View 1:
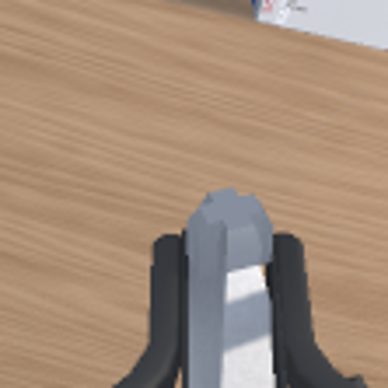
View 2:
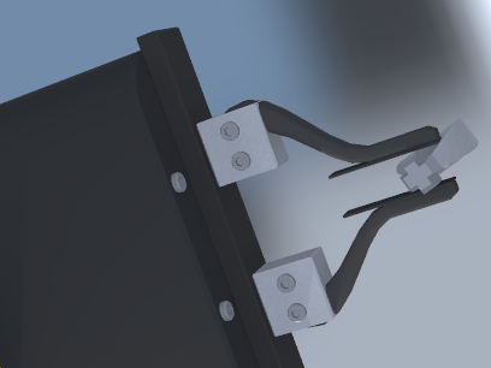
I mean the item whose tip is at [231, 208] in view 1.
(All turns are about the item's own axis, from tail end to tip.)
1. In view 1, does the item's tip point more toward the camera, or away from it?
Toward

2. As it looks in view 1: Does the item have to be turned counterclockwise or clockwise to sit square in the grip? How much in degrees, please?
Clockwise, 18°
